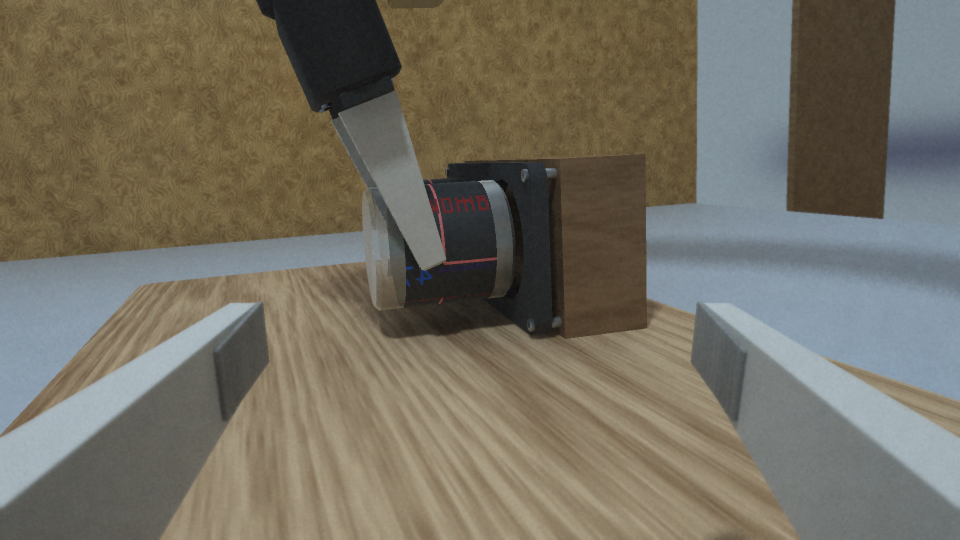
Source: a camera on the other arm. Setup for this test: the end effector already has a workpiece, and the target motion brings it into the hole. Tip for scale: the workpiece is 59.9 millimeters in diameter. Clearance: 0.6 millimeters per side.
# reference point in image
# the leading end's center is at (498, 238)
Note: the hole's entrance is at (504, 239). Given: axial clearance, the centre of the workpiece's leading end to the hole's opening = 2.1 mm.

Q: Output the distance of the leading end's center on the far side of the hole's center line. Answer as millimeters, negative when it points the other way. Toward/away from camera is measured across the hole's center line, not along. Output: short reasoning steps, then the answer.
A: Leading end at (498, 238), hole at (504, 239)
Gap along the axis ≈ 2.1 mm
Pushed straight in, it lands at (502, 238)
Its miss has a component of 1.3 px further from the camera
Scale that way ≈ 0.56 px/mm
Offset = 1.3 / 0.56 = 2.3 mm
Answer: +2.3
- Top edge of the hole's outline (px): (498, 179)
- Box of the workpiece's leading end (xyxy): [483, 184, 515, 292]
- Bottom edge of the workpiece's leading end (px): (503, 292)
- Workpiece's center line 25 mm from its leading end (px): (450, 242)
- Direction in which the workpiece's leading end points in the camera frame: [0.96, -0.09, 0.25]
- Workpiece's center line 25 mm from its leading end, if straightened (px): (450, 242)
